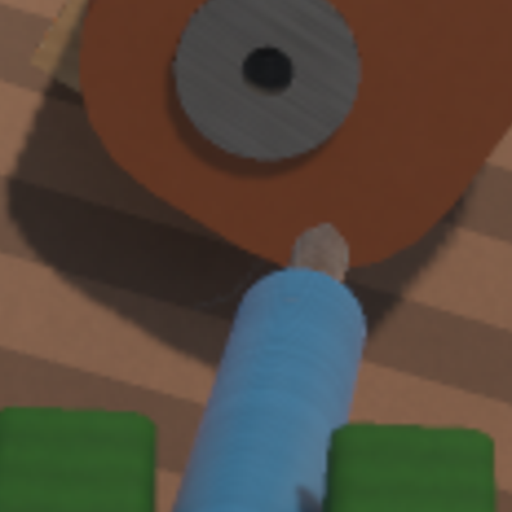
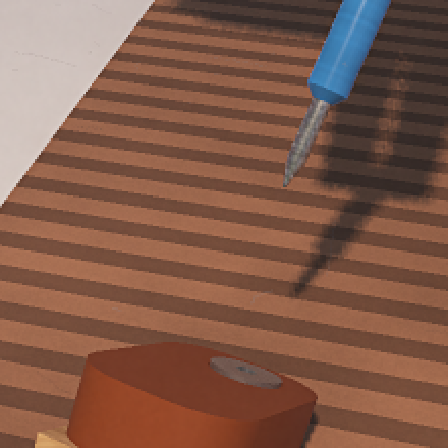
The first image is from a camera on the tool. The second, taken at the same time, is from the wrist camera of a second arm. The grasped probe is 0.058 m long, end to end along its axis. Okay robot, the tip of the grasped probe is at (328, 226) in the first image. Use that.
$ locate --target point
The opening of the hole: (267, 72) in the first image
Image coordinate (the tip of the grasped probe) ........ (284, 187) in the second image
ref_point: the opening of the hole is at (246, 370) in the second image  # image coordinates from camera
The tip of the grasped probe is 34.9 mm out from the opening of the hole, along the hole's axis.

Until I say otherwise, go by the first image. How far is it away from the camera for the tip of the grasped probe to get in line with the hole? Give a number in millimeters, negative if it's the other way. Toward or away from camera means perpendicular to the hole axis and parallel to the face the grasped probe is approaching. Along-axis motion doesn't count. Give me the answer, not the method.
-0.5
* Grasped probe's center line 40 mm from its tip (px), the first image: (258, 483)
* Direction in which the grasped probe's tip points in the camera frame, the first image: [0.08, -0.42, 0.91]
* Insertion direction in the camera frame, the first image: [-0.04, -0.42, 0.91]
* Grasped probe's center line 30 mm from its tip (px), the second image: (354, 28)
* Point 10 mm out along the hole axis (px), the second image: (262, 321)
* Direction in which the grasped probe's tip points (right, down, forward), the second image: [-0.39, 0.89, 0.24]
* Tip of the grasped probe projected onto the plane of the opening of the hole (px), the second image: (228, 365)
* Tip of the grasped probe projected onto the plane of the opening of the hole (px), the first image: (315, 75)
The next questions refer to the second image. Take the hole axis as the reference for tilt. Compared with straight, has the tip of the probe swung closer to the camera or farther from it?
closer
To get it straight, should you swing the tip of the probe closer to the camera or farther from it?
farther
